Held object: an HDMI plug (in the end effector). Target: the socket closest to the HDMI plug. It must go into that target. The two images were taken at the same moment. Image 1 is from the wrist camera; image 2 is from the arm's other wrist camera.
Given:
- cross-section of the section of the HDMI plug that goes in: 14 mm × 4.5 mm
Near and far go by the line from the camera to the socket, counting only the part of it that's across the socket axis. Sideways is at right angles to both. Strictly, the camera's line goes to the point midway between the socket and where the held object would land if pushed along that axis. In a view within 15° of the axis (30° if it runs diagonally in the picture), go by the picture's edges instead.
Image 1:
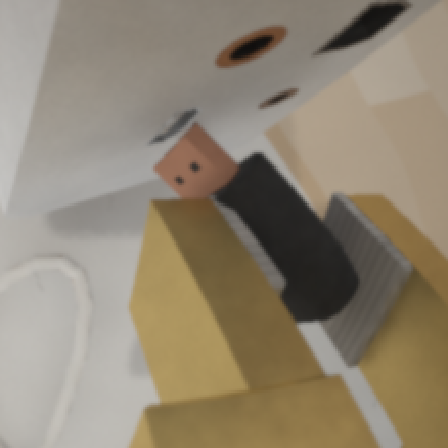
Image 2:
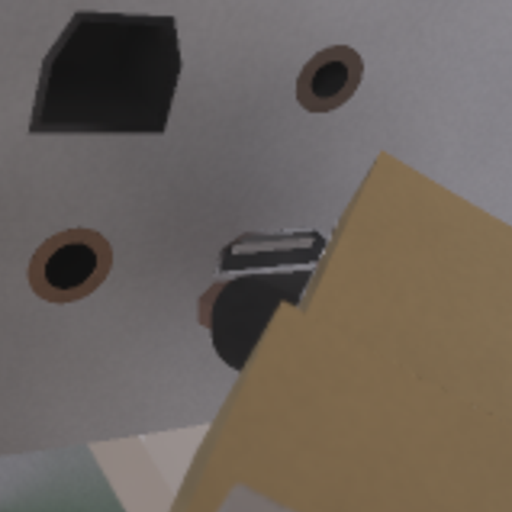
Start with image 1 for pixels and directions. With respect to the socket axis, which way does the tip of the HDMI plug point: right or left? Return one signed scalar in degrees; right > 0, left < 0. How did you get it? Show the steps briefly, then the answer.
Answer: Tip at [175, 143]
30 mm back along its center line: [306, 286]
If it were straight, that would be at [239, 338]
The difference has a component of 80.7 px right
At about 6.48 px/mm, that's 80.7 / 6.48 = 12.5 mm
Its back end leans asin(12.5 / 30) = 25° that way, so its tip points left
So: -25
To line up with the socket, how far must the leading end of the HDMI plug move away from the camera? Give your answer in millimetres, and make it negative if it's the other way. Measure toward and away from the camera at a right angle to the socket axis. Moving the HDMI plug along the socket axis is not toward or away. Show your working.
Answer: Image 1: tip at [175, 143], socket at [174, 126]
Image 2: tip at [251, 298], socket at [276, 250]
Let g be the gap along the axis, d the offset away from image 1's camera, and s the offset to the right in image 1
s ≈ -1.0 mm
In image 1 it looks 2.4 mm out along the axis: 0.98 g + 0.22 d = 2.4
In image 2 it looks -5.7 mm across the axis (right is positive): 0.96 d + 0.27 s = -5.7
Solving: g = 3.7 mm, d = -5.7 mm
So: 5.7
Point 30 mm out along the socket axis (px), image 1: [237, 307]
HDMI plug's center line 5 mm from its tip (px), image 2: [273, 308]
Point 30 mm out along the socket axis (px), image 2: [424, 428]
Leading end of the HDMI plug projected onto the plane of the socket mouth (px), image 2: [236, 277]
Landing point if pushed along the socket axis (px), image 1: [166, 121]
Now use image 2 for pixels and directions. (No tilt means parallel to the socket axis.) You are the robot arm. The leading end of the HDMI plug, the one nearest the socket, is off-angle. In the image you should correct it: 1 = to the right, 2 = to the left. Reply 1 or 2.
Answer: 1
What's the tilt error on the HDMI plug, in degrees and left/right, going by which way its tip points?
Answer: 16° left
